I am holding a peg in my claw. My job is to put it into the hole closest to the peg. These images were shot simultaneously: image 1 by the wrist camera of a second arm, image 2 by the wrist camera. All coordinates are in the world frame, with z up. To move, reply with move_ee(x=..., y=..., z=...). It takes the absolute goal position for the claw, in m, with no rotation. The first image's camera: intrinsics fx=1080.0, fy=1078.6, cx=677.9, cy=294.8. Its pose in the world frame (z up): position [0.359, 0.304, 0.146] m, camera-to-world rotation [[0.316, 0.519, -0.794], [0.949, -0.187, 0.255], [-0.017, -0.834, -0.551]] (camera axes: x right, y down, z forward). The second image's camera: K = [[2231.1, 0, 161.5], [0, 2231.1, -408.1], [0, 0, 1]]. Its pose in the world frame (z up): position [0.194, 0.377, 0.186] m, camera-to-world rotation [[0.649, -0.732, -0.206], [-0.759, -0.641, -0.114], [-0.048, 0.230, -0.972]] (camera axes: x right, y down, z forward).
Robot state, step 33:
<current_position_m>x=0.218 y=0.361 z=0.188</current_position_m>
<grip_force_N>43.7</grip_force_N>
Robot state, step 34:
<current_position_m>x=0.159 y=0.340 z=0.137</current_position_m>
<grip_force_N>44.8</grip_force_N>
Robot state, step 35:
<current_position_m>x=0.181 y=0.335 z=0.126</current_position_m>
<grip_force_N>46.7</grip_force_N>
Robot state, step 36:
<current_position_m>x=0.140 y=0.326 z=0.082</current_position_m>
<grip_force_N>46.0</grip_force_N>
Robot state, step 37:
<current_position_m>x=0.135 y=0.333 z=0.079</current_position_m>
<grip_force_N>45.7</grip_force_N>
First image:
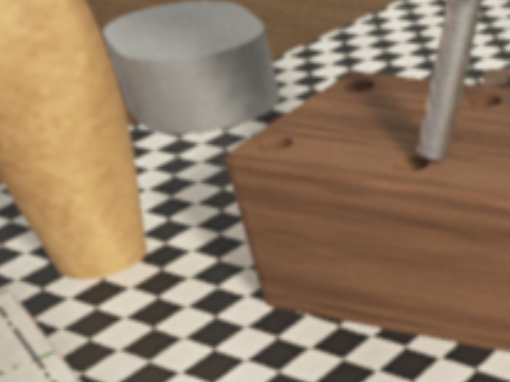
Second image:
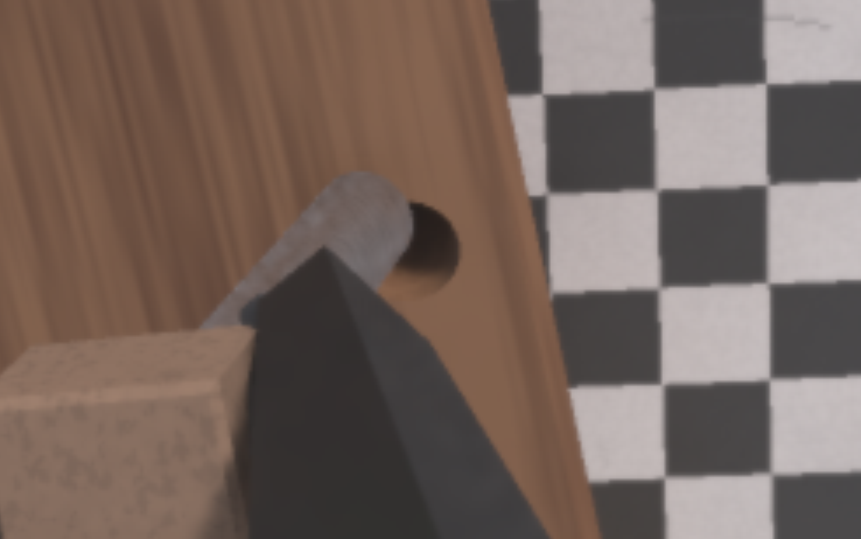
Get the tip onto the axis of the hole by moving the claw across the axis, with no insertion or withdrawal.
move_ee(x=0.134, y=0.329, z=0.079)
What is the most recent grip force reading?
45.7 N
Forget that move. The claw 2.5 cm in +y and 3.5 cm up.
move_ee(x=0.135, y=0.358, z=0.114)
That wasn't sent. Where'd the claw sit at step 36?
x=0.140 y=0.326 z=0.082
